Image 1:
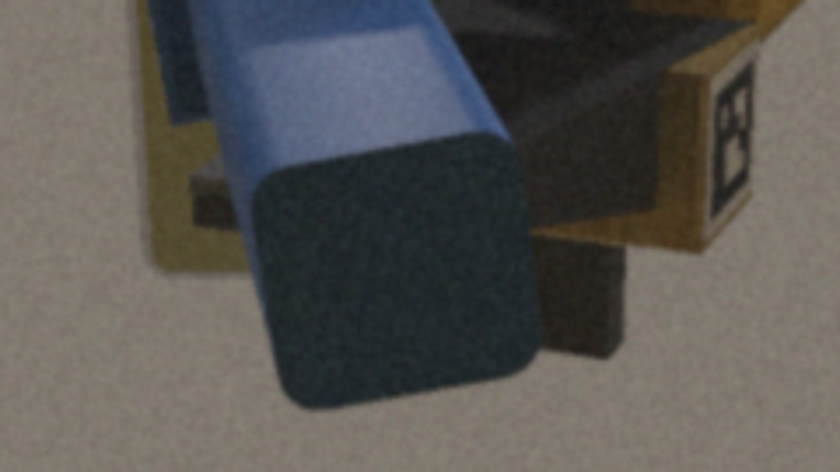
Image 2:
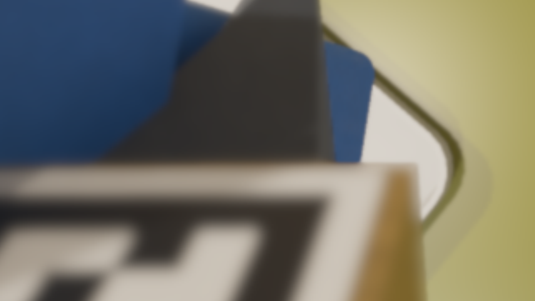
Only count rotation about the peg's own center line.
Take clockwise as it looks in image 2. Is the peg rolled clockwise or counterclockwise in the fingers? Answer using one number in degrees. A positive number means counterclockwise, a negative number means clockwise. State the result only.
-7
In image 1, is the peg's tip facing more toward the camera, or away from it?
toward
